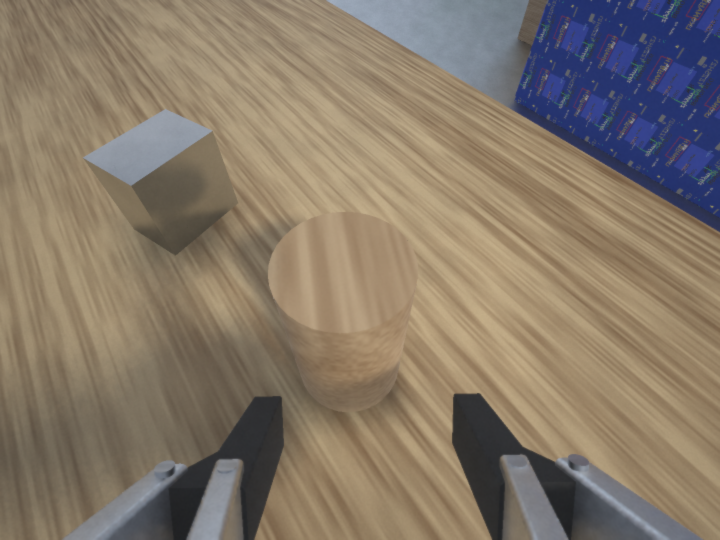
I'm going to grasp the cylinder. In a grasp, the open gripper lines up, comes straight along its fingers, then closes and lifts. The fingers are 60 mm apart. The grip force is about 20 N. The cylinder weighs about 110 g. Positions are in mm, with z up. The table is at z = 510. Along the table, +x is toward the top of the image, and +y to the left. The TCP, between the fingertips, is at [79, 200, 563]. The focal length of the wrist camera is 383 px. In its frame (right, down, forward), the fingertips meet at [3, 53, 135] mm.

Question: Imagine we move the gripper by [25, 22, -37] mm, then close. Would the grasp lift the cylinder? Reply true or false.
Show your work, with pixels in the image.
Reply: Open fingertips: [255, 386] and [382, 384]
Their height above the table: 16 mm
Way in: a finger hits the cylinder at [385, 377].
Answer: false

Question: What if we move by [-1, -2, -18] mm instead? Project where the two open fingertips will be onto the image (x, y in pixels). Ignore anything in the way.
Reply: [296, 436] and [449, 433]

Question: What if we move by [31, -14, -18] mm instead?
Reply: [329, 359] and [466, 357]

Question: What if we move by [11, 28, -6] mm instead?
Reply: [216, 395] and [373, 393]

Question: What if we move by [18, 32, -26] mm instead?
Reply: [225, 393] and [362, 391]

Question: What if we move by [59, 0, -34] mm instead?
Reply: [307, 319] and [423, 318]

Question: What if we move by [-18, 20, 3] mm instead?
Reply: [211, 478] and [400, 475]

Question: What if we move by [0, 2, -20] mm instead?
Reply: [285, 435] and [437, 432]

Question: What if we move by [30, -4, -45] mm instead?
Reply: [313, 383] and [434, 381]
